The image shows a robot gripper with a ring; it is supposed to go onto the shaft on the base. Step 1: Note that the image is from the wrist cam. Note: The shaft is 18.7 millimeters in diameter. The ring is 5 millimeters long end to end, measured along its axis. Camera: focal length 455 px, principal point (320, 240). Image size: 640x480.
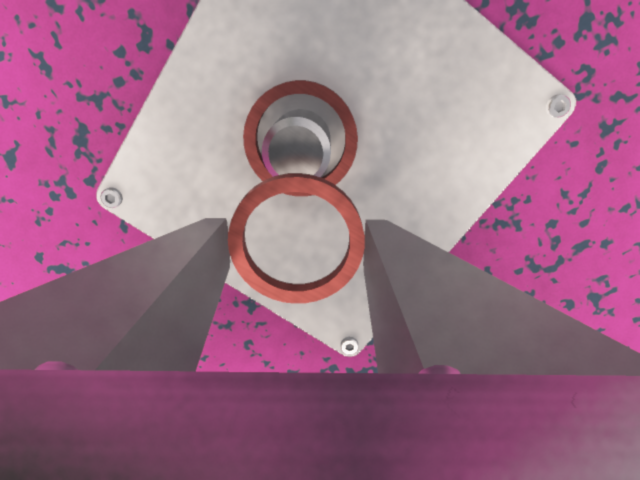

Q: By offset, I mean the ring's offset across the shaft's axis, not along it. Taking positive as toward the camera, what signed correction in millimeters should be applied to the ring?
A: +20.3 mm
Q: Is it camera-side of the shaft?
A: No.
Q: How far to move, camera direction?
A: 20.3 mm toward the camera.
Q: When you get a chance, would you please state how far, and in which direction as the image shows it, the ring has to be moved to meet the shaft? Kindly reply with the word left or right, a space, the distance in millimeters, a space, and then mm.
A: left 5.8 mm
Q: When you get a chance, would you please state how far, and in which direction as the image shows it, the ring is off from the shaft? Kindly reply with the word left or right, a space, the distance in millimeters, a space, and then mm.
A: right 5.8 mm
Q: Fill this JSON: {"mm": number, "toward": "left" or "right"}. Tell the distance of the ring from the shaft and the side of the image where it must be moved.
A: {"mm": 5.8, "toward": "left"}
